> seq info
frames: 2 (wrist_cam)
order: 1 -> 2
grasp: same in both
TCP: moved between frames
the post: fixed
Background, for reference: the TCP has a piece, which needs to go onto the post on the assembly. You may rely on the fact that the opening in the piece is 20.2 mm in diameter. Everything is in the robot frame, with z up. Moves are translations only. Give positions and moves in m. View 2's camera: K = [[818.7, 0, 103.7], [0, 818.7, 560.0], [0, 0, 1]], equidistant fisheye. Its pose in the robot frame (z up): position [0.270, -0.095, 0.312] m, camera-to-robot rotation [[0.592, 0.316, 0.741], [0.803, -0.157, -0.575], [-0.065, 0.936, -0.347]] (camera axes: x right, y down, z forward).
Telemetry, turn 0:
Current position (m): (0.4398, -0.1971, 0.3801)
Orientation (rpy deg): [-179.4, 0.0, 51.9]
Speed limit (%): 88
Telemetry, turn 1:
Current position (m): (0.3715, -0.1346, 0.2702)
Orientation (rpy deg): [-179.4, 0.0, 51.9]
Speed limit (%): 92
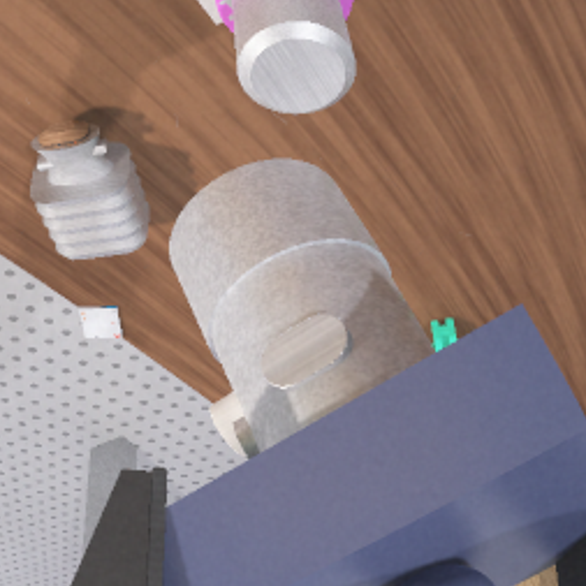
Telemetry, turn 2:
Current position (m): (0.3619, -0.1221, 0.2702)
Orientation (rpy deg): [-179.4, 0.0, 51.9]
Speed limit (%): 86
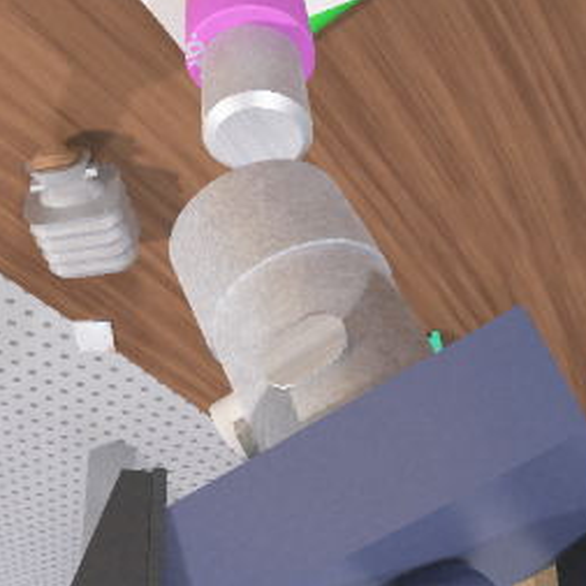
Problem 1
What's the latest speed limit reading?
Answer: 86%

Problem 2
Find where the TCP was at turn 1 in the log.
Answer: (0.3715, -0.1346, 0.2702)

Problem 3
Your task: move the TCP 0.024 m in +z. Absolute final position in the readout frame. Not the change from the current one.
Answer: (0.3619, -0.1221, 0.2942)
